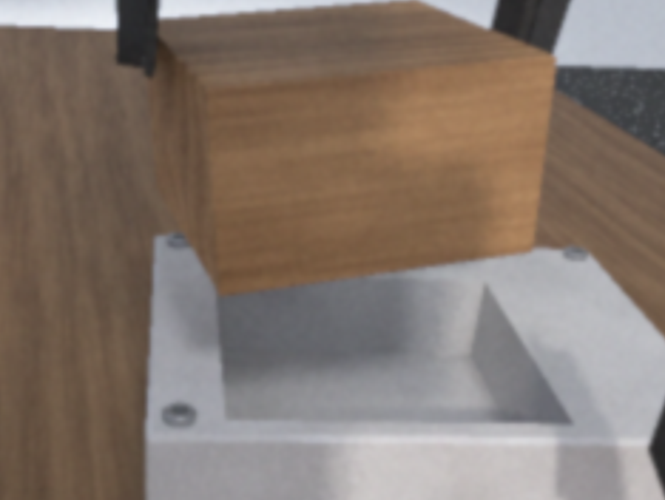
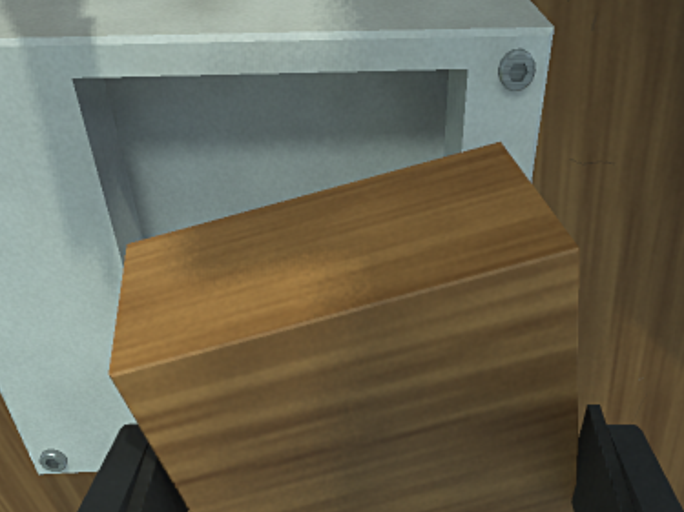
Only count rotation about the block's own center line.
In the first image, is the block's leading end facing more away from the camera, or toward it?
away
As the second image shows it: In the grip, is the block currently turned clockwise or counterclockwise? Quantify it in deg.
counterclockwise, 11.3 degrees
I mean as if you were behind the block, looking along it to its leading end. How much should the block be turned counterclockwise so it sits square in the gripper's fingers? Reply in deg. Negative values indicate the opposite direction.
-11.3
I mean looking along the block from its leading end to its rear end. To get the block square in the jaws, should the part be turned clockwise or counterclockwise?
counterclockwise
